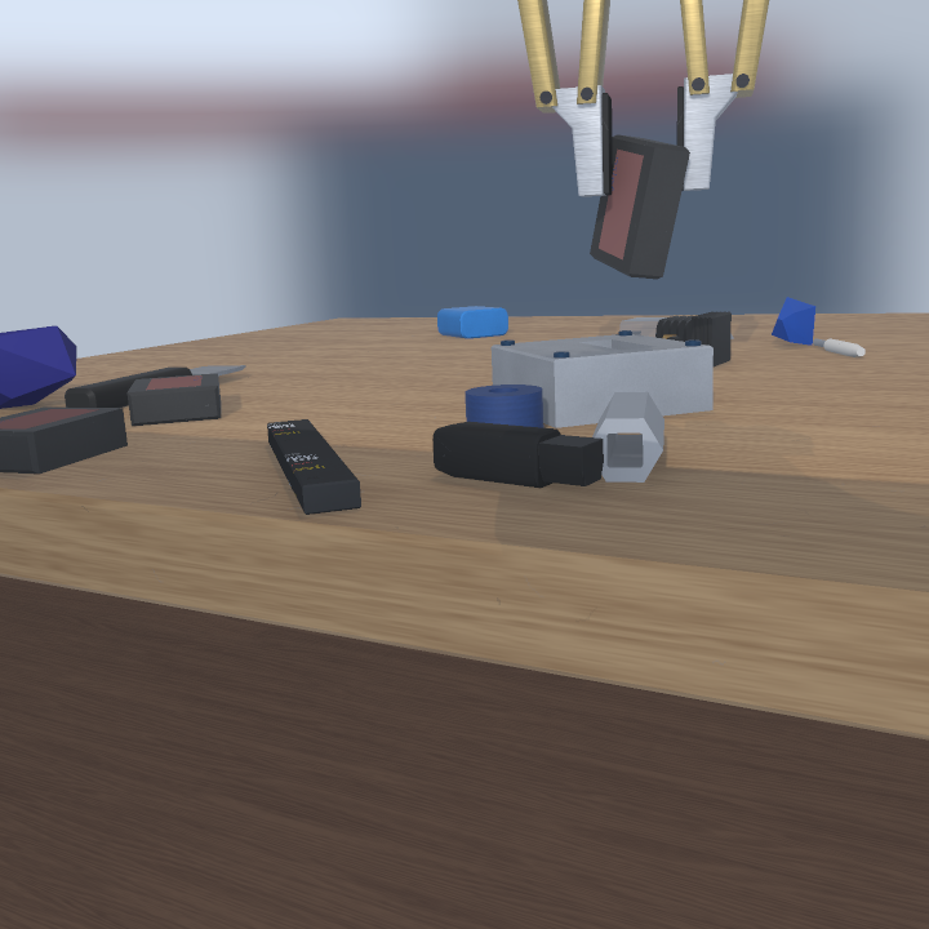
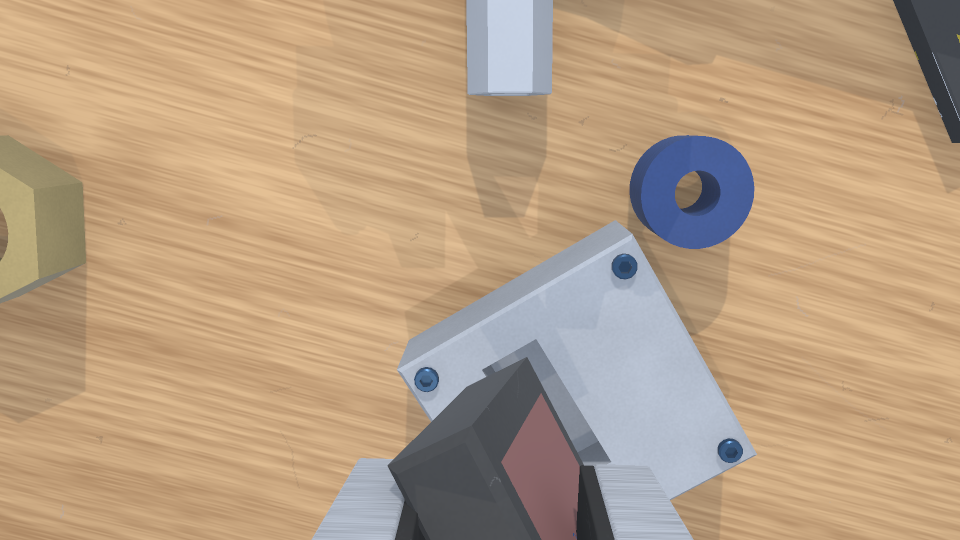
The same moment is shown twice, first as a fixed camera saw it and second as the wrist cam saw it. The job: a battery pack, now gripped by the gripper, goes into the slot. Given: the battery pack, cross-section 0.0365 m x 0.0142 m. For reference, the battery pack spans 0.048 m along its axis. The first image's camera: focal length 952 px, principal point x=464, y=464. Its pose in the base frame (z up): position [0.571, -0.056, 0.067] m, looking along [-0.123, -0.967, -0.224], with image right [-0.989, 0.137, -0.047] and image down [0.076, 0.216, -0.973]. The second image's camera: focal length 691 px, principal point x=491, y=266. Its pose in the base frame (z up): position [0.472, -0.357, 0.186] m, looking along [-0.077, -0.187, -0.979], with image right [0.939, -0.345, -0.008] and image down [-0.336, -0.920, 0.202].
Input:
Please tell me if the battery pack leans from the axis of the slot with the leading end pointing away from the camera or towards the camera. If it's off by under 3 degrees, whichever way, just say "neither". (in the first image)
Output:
Away
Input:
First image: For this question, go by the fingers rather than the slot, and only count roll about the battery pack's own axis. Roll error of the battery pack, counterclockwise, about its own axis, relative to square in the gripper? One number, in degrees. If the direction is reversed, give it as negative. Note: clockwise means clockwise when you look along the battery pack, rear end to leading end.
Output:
30
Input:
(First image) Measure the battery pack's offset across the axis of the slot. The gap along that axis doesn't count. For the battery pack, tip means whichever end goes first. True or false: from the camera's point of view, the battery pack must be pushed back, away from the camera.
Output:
True
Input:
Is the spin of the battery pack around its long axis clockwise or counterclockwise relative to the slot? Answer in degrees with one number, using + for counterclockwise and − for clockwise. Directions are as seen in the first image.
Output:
-2
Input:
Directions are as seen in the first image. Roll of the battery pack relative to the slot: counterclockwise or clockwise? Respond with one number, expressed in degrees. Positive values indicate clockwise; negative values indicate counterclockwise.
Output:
2
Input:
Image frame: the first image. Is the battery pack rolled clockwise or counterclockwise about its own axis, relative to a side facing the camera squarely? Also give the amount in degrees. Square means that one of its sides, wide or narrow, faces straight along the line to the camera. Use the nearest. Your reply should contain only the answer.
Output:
Counterclockwise, 27 degrees
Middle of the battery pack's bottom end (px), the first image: x=624, y=268
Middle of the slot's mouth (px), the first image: x=616, y=344
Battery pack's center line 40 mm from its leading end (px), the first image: x=645, y=161
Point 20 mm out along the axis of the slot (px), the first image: x=615, y=294
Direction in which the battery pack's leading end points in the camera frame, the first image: [-0.14, 0.92, 0.37]
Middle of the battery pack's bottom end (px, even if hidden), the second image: x=539, y=449
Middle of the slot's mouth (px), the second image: x=547, y=416
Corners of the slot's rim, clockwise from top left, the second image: x=481, y=369, x=536, y=338, x=611, y=461, x=558, y=490
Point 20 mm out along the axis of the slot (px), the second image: x=553, y=454
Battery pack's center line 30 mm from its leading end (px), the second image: x=511, y=512
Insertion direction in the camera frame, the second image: [0.01, -0.20, 0.98]
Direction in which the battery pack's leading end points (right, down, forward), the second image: [0.22, -0.09, 0.97]
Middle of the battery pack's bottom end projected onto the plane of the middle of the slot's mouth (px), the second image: x=532, y=393
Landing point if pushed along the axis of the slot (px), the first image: x=625, y=345
